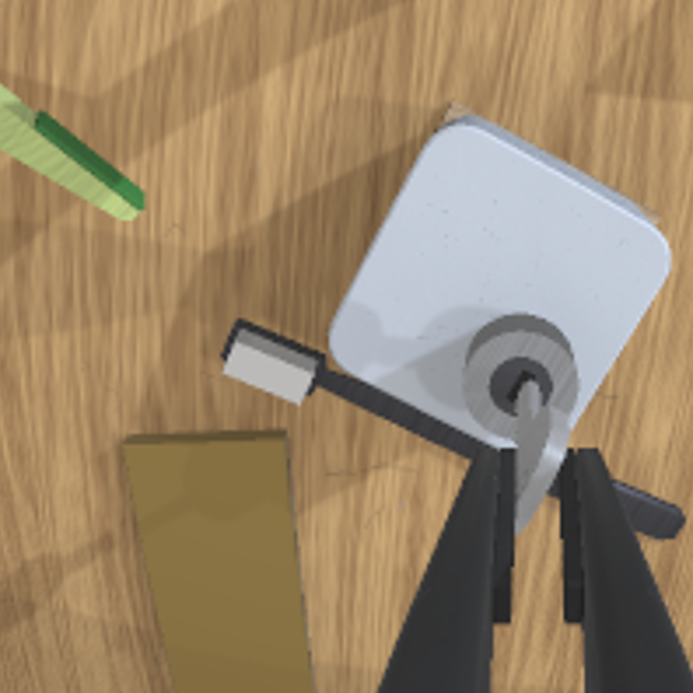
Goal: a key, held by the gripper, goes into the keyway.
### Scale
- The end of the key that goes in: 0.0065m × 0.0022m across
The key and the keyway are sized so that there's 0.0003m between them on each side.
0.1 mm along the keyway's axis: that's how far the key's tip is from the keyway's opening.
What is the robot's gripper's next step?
Turn the key 2° clockwise, as seen from its tail end. Move the key 1.0 mm left and 0.8 mm toward the camera. Then slide it straight in.
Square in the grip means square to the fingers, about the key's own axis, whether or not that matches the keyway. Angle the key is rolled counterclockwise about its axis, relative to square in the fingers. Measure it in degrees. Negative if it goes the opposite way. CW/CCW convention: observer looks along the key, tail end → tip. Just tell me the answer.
-27
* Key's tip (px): (526, 391)
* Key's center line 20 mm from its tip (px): (528, 430)
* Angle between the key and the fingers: 4°
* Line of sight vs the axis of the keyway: 20°
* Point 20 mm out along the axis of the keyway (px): (522, 425)
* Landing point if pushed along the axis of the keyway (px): (526, 390)
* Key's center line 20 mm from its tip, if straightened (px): (528, 430)
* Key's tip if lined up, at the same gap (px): (520, 387)
